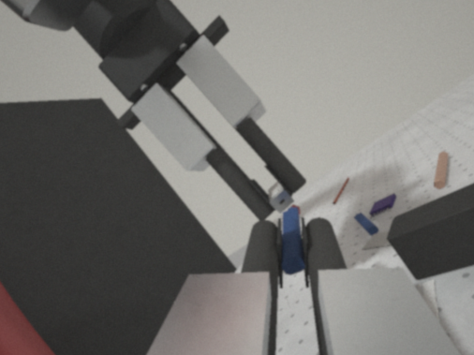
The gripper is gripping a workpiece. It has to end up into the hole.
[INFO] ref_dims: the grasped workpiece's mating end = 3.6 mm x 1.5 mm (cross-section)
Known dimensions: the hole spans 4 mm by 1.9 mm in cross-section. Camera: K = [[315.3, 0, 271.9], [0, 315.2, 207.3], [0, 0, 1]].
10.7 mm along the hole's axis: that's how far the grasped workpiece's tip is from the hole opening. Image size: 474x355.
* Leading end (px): [290, 208]
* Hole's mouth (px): [282, 201]
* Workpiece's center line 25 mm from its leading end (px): [291, 225]
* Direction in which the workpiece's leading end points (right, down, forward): [0.04, -0.34, 0.94]
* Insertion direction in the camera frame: [-0.05, -0.26, 0.96]
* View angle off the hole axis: 15 deg
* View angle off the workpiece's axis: 20 deg
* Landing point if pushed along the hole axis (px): [288, 203]
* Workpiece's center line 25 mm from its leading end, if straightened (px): [295, 221]
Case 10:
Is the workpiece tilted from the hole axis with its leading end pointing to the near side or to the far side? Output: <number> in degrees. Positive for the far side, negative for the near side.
-3
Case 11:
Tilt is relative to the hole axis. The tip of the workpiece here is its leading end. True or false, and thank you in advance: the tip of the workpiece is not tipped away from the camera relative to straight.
True
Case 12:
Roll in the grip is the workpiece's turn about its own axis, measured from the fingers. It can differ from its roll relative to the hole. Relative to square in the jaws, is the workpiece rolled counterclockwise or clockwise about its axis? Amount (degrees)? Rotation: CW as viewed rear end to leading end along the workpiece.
Hard to tell from this view: probably between 7 deg counterclockwise and 48 deg counterclockwise. I'd look again from closer, or from another side.
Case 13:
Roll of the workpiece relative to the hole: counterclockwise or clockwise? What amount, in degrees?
Unclear from this view: somewhere between 50 deg clockwise and 10 deg clockwise. A closer look or another angle would help.
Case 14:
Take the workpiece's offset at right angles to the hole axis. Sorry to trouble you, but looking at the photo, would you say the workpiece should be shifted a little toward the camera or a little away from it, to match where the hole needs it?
toward
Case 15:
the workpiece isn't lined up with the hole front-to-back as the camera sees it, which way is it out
back, away from the camera
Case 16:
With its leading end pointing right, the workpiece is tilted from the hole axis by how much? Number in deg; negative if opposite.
6
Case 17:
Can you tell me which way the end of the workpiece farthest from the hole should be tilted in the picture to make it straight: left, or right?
Right
